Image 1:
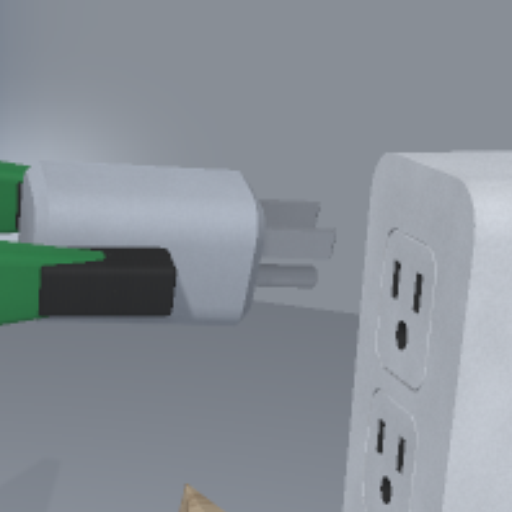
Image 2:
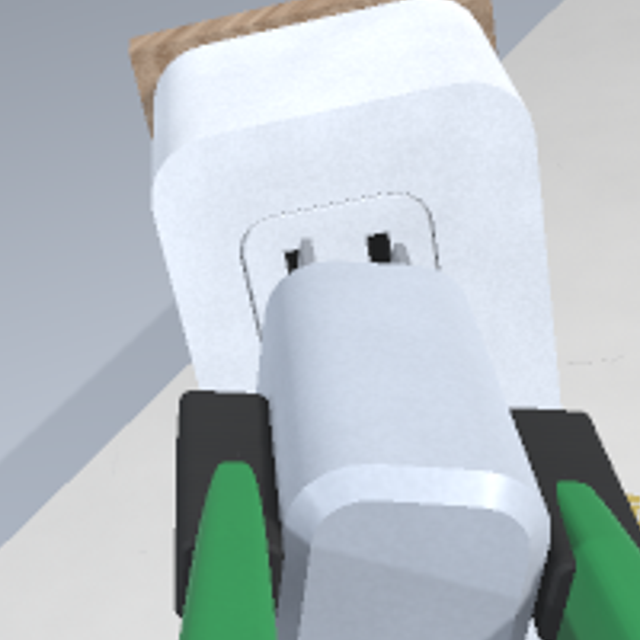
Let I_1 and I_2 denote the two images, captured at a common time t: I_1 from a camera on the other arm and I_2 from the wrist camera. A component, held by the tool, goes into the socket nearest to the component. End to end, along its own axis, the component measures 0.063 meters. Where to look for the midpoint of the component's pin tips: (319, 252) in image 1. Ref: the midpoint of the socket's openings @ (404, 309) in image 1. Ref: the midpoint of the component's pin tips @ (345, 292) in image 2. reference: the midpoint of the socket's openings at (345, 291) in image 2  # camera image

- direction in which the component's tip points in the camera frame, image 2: [0.09, -0.48, 0.87]
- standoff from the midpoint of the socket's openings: 20.6 mm
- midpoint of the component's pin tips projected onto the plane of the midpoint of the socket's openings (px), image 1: (409, 250)
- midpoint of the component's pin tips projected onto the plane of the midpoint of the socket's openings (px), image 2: (330, 222)
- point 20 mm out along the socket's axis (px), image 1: (318, 311)
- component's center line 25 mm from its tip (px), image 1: (207, 248)
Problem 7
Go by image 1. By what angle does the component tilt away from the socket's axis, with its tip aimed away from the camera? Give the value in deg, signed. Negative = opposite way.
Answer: 1
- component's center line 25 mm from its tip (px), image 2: (365, 389)
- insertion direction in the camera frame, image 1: [0.97, -0.07, 0.22]
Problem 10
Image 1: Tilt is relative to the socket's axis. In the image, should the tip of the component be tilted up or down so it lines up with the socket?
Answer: up
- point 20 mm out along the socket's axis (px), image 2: (360, 363)
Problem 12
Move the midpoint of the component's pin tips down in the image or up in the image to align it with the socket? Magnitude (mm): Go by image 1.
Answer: 12.6 mm down
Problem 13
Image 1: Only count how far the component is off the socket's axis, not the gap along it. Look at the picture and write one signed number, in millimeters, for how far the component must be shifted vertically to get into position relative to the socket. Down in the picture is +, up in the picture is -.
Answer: +12.6 mm
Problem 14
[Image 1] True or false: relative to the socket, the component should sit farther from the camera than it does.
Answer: True
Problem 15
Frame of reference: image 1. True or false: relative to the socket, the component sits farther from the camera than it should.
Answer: False
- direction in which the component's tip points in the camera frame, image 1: [0.97, -0.02, 0.24]
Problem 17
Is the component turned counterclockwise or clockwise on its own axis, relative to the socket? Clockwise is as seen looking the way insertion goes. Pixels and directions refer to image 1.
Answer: clockwise
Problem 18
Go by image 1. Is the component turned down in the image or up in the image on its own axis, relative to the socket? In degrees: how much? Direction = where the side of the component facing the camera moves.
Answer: 16° down
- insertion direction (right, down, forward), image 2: [0.07, -0.53, 0.85]
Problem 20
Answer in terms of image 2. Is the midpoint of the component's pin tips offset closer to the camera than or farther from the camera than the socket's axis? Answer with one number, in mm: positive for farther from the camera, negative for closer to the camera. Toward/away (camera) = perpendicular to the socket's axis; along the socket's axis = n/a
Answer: -12.9
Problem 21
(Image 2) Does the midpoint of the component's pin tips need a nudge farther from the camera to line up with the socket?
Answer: yes
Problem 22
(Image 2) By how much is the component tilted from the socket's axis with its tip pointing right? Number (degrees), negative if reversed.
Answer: 0
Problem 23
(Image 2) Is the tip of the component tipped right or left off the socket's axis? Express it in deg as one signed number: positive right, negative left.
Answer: 0
